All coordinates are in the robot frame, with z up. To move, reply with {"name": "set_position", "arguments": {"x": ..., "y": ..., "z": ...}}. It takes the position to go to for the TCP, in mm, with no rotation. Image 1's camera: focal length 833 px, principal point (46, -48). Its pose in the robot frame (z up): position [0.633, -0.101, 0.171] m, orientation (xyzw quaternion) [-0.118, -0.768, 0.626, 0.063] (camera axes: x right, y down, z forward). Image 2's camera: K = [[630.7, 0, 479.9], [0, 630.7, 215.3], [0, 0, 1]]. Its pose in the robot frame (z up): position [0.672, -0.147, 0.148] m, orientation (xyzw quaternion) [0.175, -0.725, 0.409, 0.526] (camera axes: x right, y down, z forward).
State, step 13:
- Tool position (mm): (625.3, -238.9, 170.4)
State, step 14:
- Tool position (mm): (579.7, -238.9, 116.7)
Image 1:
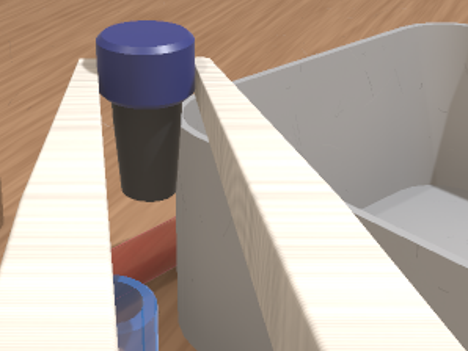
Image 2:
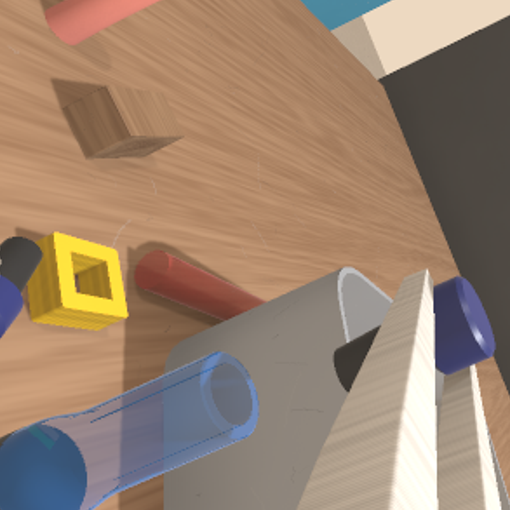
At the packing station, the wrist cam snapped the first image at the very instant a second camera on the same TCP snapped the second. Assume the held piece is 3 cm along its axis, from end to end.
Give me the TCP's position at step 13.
(625.3, -238.9, 170.4)
